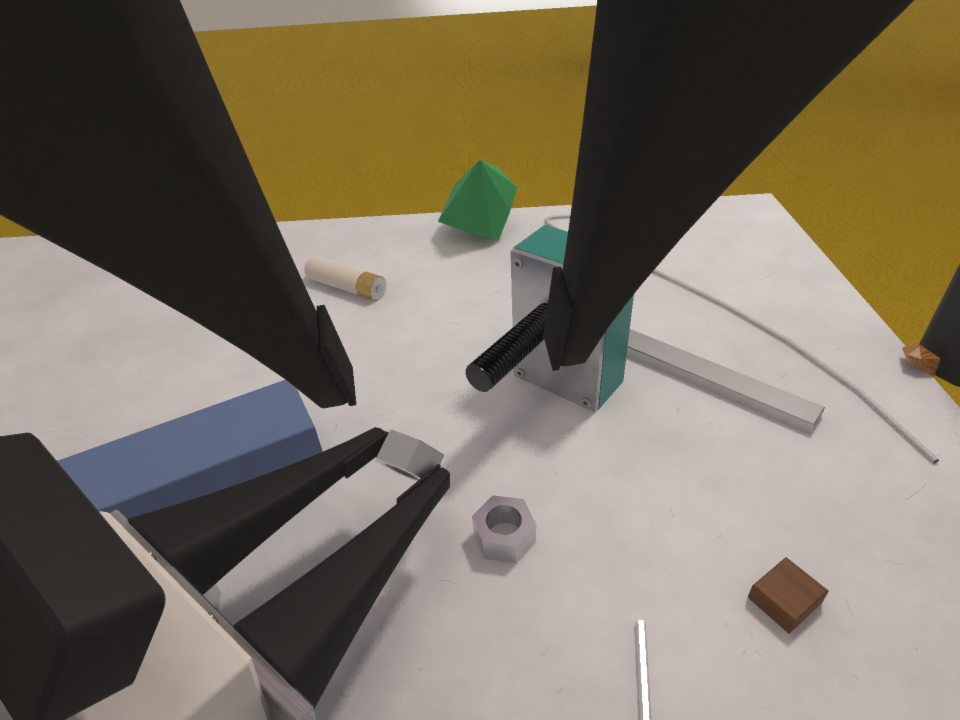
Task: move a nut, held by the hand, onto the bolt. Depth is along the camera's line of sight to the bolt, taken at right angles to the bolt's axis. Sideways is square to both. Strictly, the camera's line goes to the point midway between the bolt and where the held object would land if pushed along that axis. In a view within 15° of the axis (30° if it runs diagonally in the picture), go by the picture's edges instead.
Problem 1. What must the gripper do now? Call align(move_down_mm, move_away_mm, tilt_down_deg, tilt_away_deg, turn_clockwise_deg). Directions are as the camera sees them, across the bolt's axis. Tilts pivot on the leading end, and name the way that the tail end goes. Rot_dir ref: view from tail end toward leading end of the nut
align(-3.3, -5.4, -23, -17, 0)
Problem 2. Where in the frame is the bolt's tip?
(477, 379)
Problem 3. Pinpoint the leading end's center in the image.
(415, 443)
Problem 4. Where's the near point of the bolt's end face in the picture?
(483, 373)
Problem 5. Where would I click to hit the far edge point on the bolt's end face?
(471, 384)
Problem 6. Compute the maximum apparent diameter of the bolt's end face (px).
31
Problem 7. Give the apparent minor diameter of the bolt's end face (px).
17
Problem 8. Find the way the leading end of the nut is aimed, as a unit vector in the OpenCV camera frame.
[0.40, -0.86, 0.31]
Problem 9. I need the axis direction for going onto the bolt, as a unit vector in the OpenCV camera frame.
[0.61, -0.53, 0.59]
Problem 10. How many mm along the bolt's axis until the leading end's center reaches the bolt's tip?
44 mm
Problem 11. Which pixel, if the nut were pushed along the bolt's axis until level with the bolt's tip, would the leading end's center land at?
(477, 388)
